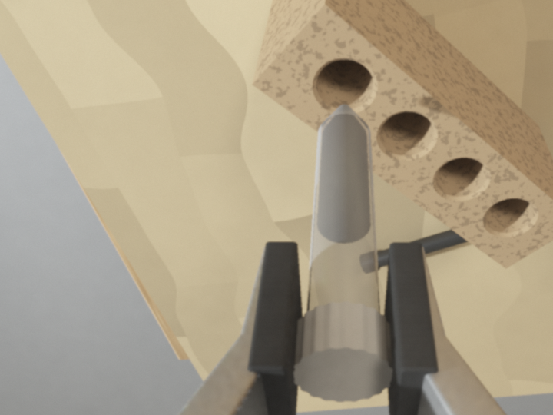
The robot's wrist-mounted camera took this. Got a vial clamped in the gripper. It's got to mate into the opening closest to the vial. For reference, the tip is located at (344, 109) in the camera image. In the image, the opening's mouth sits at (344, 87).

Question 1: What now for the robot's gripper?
It's lined up and straight, so push it straight in.

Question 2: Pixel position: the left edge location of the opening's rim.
(316, 87)

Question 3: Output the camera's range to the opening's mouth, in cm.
19.3 cm

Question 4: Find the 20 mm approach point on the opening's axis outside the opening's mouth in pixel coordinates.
(344, 121)

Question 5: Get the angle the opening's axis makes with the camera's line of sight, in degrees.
31 degrees

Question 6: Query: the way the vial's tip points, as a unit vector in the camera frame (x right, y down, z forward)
[0.01, -0.66, 0.75]

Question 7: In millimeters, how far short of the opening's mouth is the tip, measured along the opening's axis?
12 mm

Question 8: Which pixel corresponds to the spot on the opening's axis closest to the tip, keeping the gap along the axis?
(344, 107)

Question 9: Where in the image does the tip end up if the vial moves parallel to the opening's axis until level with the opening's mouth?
(344, 89)

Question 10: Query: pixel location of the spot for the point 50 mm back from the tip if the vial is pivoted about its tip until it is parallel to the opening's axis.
(343, 220)
